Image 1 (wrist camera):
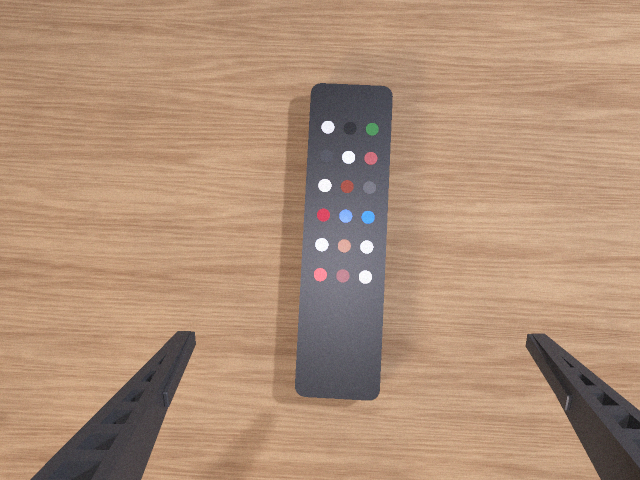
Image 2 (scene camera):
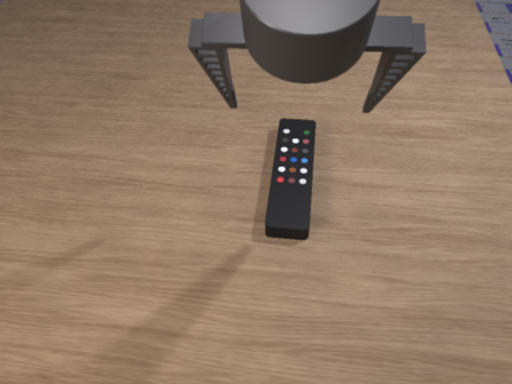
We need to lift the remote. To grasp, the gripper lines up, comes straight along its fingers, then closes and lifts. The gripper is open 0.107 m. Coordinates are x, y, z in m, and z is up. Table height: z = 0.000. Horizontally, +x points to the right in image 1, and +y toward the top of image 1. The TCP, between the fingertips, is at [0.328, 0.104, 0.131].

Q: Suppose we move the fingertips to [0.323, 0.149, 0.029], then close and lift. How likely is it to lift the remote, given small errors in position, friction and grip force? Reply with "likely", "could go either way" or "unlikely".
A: unlikely

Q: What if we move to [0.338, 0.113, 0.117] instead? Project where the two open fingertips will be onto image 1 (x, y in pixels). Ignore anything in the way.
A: [232, 307] and [538, 308]

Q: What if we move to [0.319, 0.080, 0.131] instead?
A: [166, 412] and [499, 415]

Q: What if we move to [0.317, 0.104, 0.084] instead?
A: [194, 325] and [456, 327]

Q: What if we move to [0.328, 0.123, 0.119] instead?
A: [204, 279] and [513, 280]

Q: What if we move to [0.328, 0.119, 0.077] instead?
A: [226, 287] and [479, 289]

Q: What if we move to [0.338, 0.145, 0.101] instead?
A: [242, 221] and [521, 222]

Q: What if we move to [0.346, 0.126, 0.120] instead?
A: [254, 271] and [565, 272]
